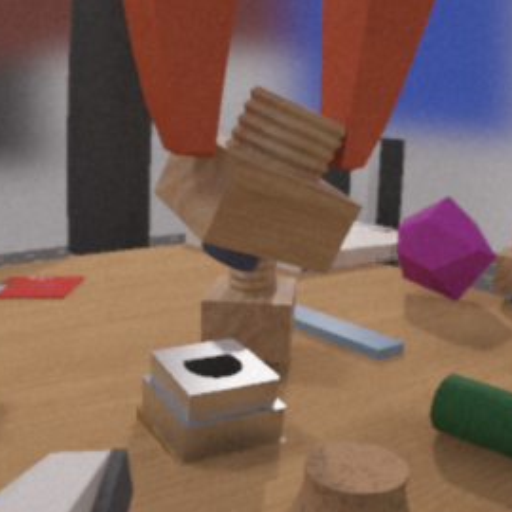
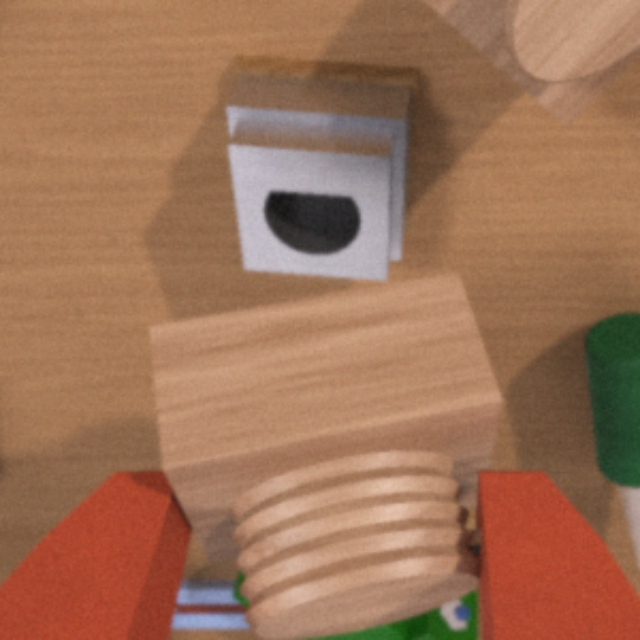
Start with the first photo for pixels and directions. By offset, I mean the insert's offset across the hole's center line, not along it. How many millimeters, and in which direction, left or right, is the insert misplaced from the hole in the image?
2 mm, right
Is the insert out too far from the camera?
Yes
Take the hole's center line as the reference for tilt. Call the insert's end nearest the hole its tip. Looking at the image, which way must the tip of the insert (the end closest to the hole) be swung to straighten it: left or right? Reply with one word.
right
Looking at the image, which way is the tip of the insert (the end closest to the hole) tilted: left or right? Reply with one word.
left
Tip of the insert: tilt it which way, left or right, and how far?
20° to the right
